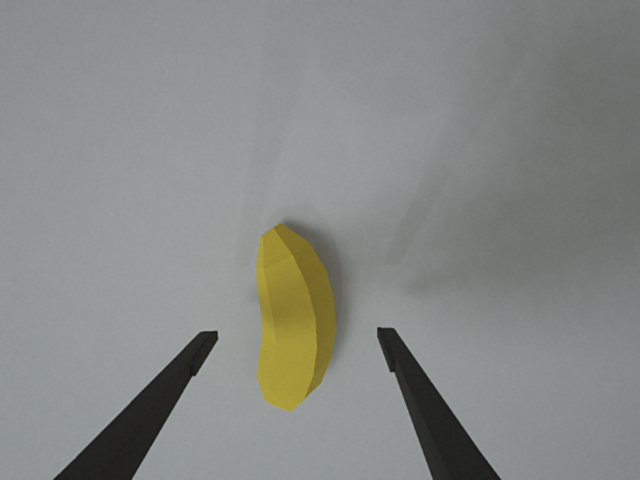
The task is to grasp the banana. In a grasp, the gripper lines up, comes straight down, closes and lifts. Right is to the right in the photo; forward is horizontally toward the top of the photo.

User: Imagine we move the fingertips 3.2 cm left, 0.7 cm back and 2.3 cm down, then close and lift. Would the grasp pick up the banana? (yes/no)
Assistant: no
